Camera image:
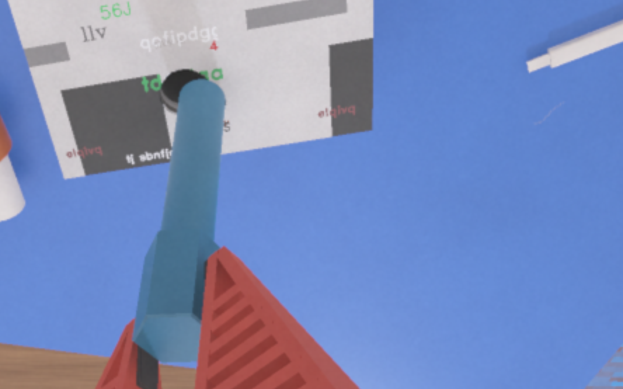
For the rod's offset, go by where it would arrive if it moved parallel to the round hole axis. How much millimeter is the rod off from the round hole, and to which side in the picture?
4.6 mm to the right
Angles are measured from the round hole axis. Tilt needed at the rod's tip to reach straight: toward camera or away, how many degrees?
Away, 7°
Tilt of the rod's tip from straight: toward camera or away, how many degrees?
Toward, 7°
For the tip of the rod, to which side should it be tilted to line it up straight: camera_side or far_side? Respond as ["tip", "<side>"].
["tip", "far_side"]
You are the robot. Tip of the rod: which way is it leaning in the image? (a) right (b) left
a
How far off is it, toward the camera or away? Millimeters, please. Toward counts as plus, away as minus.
-1.5 mm
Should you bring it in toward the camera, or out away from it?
In toward the camera
